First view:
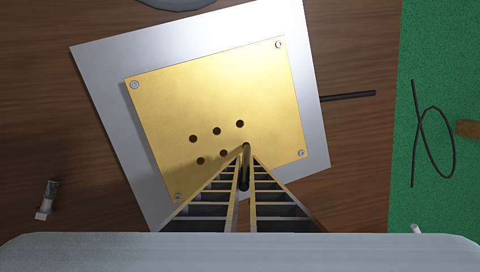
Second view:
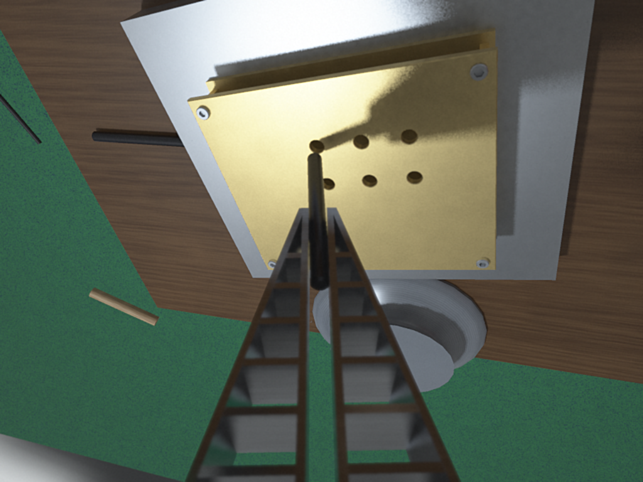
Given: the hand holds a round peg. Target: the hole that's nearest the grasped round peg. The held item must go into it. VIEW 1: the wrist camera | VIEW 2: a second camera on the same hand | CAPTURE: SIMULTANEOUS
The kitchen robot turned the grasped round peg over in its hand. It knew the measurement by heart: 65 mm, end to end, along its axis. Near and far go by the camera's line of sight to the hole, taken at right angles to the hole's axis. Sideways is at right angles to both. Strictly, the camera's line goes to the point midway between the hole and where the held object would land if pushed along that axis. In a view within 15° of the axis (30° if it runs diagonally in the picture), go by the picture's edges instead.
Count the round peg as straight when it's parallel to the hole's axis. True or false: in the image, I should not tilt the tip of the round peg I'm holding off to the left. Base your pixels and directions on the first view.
False
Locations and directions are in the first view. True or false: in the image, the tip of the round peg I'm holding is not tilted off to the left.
True
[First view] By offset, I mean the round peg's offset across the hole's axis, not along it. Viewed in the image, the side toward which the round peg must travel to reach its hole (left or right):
Right
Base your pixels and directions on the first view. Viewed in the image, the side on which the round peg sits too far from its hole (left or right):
Left
